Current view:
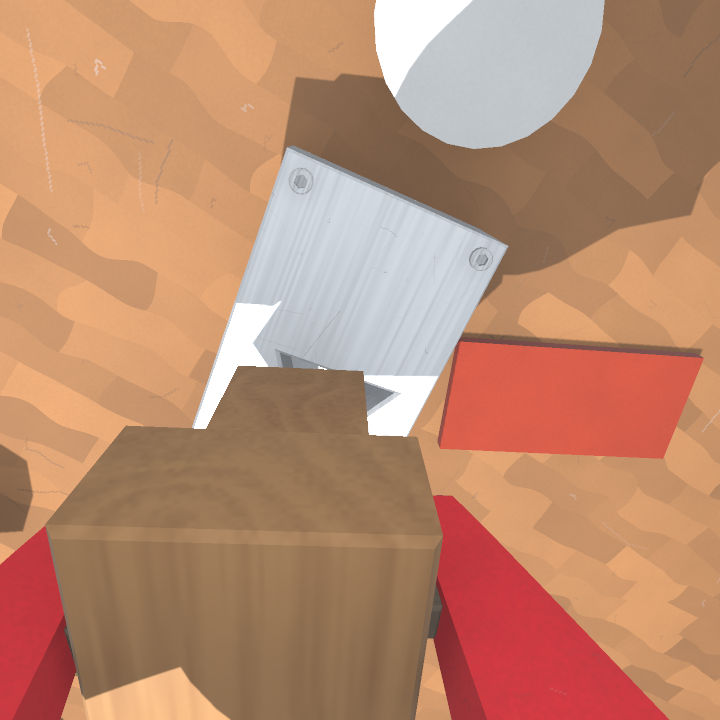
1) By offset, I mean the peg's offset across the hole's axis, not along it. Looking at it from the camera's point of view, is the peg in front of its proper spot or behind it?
front
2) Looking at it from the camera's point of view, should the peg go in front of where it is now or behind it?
behind
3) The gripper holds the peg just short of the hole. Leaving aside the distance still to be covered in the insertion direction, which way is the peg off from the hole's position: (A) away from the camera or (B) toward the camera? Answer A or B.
B
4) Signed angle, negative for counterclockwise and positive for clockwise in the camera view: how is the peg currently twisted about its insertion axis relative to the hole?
-19°
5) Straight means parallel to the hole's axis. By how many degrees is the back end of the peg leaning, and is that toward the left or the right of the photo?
2°, toward the left.
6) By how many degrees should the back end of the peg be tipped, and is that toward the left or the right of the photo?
2°, toward the right.
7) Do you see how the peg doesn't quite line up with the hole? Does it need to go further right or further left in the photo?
It needs to go further right.
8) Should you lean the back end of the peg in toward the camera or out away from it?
away
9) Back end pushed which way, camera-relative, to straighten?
Away from the camera.
